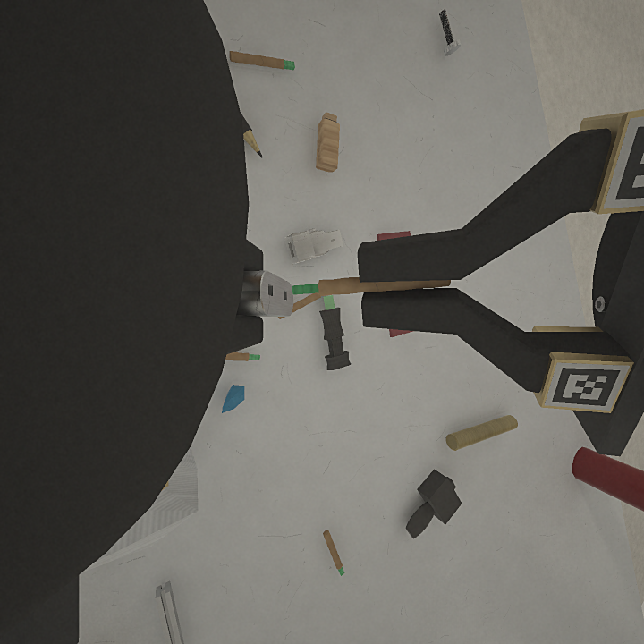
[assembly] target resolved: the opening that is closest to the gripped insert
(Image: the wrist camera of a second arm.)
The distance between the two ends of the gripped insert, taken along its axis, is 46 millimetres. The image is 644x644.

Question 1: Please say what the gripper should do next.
Tilt the gripped insert's back end 4 deg toward the bottom of the picture, pivoting on its leading end. Twist it 7 deg clockwise, as seen from its back end. Then guide it straight in.
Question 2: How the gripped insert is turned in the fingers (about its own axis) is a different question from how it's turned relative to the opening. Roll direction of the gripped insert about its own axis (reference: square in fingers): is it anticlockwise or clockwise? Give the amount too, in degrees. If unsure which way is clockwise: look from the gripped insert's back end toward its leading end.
Can't tell exactly from this view: somewhere between 32 deg clockwise and 6 deg anticlockwise. I'd look again from closer, or from another side.
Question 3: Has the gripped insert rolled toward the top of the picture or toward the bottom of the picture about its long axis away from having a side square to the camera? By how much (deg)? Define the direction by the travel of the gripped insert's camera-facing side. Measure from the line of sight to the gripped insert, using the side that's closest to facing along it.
Hard to tell from this view: somewhere between 14 deg up and 23 deg down. A closer look or another angle would help.
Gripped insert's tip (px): (293, 290)
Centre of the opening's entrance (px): (270, 290)
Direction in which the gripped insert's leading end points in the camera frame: [-0.98, 0.06, 0.17]
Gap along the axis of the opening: 7.6 mm
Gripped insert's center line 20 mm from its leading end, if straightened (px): (357, 289)
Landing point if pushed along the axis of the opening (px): (270, 290)
